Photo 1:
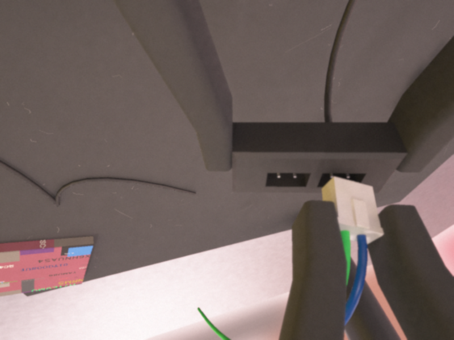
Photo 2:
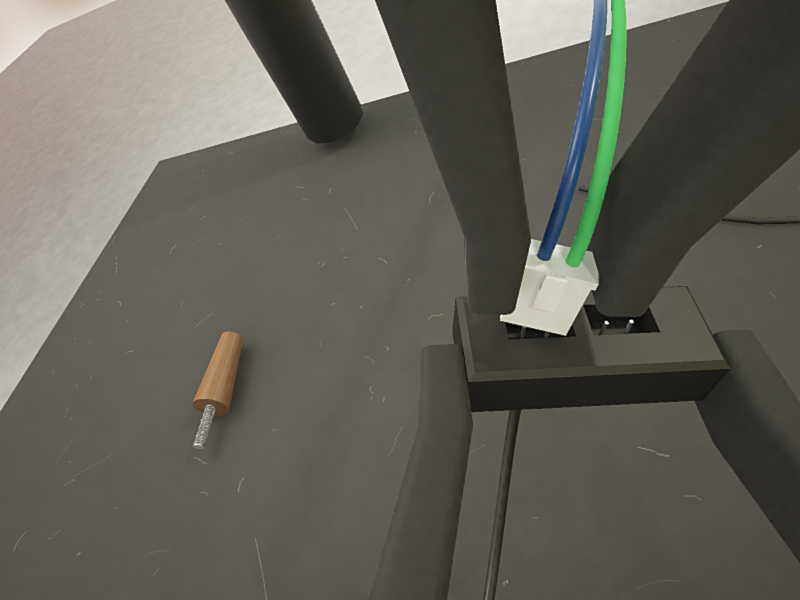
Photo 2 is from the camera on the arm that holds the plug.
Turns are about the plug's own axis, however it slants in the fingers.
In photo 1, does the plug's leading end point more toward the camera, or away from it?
away
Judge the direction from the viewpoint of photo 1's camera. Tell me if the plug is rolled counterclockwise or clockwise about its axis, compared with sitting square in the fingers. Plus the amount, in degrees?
clockwise, 11°
